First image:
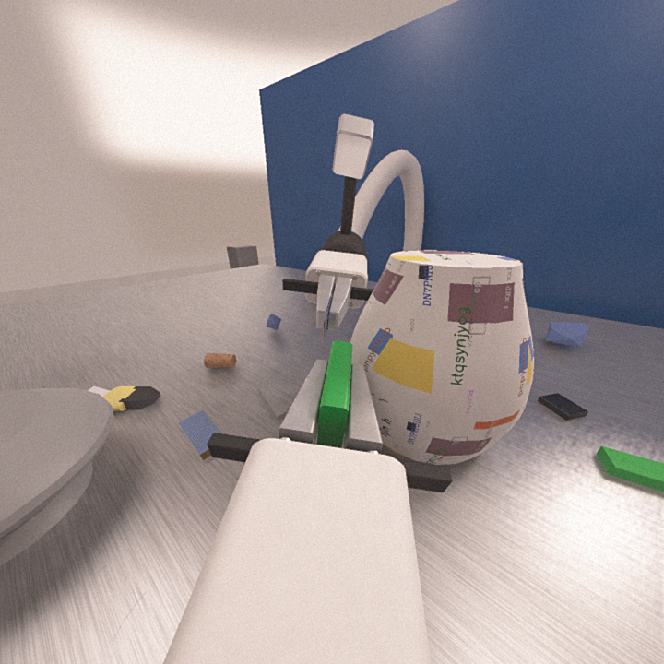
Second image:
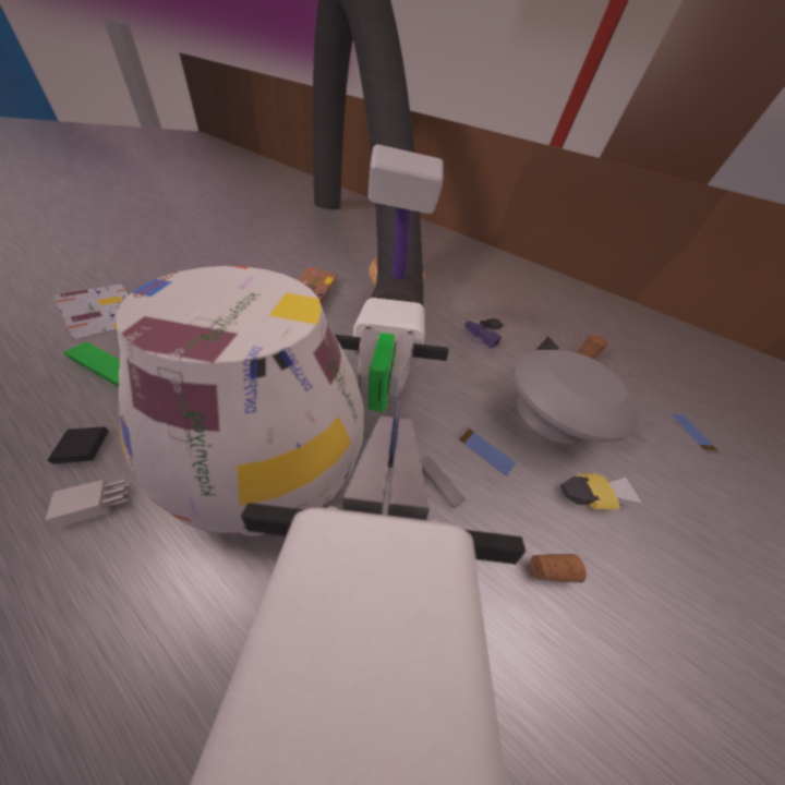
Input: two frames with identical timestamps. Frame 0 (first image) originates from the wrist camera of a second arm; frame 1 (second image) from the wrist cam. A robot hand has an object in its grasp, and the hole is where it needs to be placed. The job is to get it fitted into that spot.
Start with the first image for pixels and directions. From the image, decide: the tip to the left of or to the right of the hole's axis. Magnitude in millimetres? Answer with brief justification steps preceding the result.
Tip at (322, 339), hole at (338, 361)
Gap along the axis ≈ 12.0 mm
Pushed straight in, it lands at (319, 350)
Its miss has a component of 20.9 px to the left
Scale that way ≈ 1.57 px/mm
Offset = 20.9 / 1.57 = 13.3 mm
Answer: left, 13.3 mm
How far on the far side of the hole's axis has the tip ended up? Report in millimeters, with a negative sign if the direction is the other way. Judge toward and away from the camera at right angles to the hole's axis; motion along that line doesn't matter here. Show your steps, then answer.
The first image: tip at (322, 339), hole at (338, 361)
The second image: tip at (398, 396), hole at (379, 391)
Let g be the gap along the axis, d the offset away from the first image's camera, and s the offset to the right in the first image
s ≈ -13.3 mm
In the first image it looks 12.8 mm out along the axis: 0.66 g - 0.75 d - 0.05 s = 12.8
In the second image it looks 0.6 mm out along the axis: 0.6 g + 0.79 d + 0.16 s = 0.6
Solving: g = 12.0 mm, d = -5.6 mm
Answer: -5.6
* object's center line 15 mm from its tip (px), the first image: (325, 327)
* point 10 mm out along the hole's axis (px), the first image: (339, 351)
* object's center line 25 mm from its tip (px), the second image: (395, 425)
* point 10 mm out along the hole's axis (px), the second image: (377, 400)
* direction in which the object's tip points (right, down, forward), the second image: [0.08, -0.60, 0.80]
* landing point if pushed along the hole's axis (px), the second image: (400, 385)
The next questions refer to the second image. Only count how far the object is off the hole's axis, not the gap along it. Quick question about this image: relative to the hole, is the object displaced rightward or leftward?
It's displaced rightward.
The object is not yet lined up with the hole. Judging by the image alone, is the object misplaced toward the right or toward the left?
Toward the right
